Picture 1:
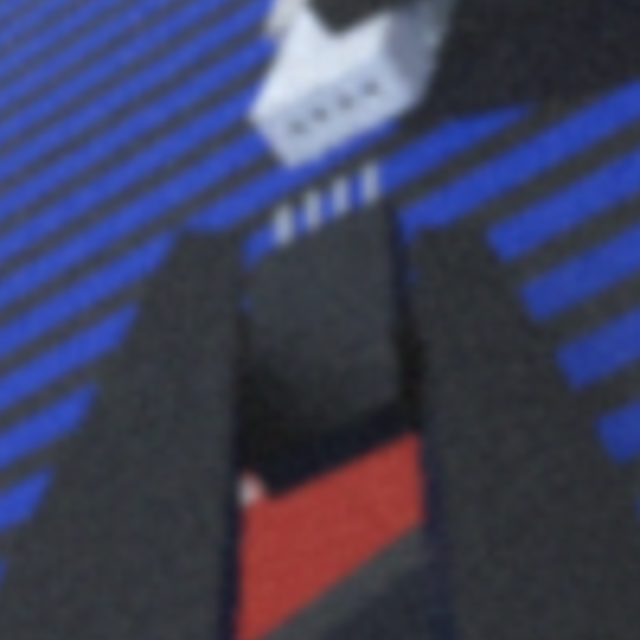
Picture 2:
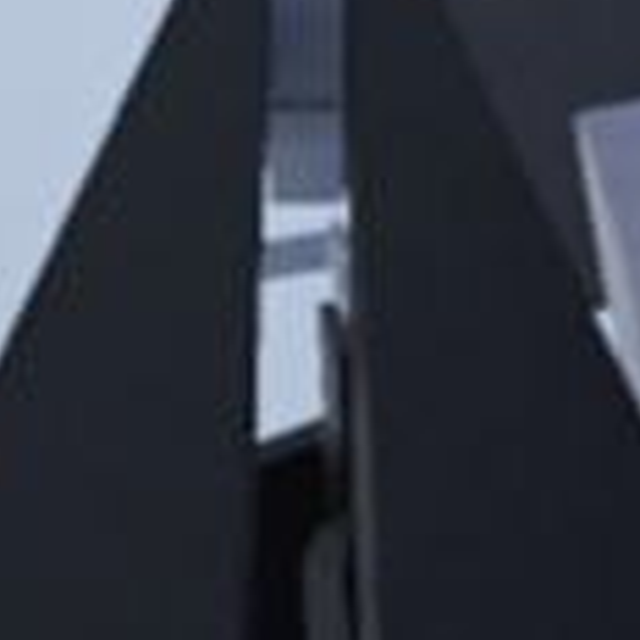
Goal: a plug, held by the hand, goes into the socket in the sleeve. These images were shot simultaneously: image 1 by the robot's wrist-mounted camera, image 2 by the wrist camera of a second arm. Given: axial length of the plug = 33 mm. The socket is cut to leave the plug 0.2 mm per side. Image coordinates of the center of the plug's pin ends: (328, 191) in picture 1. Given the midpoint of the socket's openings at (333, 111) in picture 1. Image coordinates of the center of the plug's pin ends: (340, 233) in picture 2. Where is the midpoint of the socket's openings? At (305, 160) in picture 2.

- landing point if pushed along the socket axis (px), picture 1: (347, 142)
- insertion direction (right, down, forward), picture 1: [0.20, -0.41, 0.89]
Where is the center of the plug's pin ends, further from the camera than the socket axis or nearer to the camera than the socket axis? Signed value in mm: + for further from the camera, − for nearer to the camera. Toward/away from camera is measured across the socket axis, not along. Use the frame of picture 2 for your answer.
0.8
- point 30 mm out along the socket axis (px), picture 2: (304, 481)
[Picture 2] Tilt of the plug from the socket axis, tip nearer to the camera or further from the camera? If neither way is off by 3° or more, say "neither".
further
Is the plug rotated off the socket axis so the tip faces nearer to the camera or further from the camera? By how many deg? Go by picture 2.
further, 13.7°
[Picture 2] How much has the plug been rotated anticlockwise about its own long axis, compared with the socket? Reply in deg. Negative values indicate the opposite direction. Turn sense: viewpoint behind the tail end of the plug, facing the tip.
-7.6
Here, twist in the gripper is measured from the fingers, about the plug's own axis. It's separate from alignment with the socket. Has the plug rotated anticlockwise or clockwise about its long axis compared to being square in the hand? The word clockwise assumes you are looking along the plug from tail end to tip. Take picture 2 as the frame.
anticlockwise
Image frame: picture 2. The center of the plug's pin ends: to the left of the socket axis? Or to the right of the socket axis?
right
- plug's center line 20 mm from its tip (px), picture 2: (354, 478)
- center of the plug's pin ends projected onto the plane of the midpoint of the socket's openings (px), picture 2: (341, 155)
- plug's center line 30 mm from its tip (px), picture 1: (332, 424)
